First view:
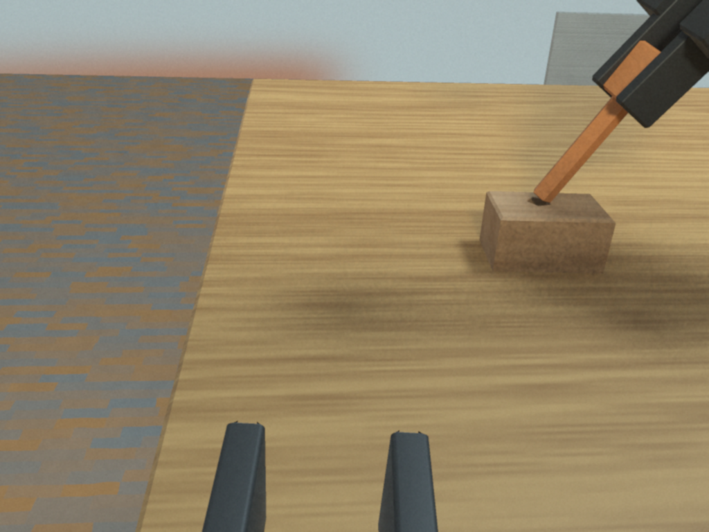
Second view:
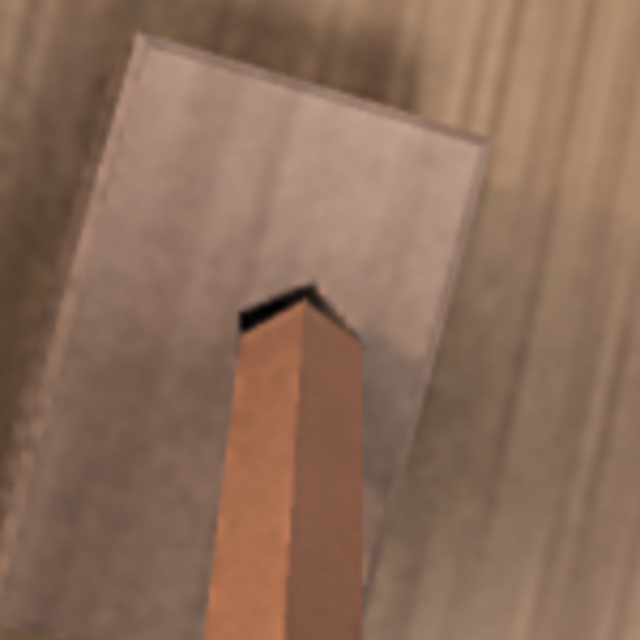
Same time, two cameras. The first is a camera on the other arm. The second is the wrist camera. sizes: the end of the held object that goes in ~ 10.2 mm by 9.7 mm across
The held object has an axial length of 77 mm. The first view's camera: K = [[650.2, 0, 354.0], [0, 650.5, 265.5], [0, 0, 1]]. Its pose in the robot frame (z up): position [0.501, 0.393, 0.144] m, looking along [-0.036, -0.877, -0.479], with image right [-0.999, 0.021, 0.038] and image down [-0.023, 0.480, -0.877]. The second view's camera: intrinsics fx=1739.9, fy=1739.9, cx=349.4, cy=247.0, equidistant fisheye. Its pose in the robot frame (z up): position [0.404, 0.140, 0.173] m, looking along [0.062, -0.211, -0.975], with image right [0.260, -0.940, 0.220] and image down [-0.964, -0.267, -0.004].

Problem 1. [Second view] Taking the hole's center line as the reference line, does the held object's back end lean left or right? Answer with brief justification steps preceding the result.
Tip at (300, 355)
30 mm back along its center line: (287, 570)
If it were straight, that would be at (386, 380)
The difference has a component of 87.3 px left
At about 14.3 px/mm, that's 87.3 / 14.3 = 6.1 mm
Its back end leans asin(6.1 / 30) = 12° that way, so its tip points right
Answer: Left
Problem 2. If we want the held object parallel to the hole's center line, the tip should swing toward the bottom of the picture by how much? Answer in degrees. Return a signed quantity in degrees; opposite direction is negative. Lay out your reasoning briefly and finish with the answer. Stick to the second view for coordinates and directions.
Tip at (300, 355)
30 mm back along its center line: (287, 570)
If it were straight, that would be at (386, 380)
The difference has a component of 194.5 px toward the bottom of the picture
At about 14.47 px/mm, that's 194.5 / 14.47 = 13.4 mm
Its back end leans asin(13.4 / 30) = 27° that way, so its tip points toward the top of the picture
Answer: +27
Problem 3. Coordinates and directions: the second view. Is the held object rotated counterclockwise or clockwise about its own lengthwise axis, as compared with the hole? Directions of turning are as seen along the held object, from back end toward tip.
Counterclockwise
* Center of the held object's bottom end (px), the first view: (540, 196)
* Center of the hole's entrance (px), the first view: (539, 201)
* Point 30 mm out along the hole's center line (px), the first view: (550, 139)
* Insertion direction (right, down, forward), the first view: [-0.04, 0.88, 0.48]
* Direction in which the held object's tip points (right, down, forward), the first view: [-0.52, 0.72, 0.47]
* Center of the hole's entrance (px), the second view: (295, 349)
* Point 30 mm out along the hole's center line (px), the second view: (378, 372)
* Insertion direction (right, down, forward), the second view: [-0.22, 0.00, 0.98]
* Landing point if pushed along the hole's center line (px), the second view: (295, 353)
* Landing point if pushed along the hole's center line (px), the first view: (539, 201)
